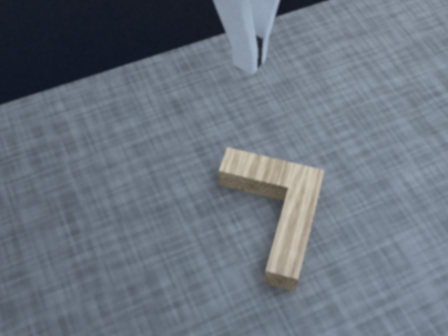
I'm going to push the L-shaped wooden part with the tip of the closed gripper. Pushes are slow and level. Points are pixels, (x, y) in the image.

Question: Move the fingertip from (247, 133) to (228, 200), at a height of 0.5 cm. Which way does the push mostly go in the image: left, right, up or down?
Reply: down

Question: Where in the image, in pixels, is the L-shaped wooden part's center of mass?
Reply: (280, 205)

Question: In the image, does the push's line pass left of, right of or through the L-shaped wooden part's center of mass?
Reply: Left of it

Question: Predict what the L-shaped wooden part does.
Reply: It slides, and turns counterclockwise by about 40° (seen from above).
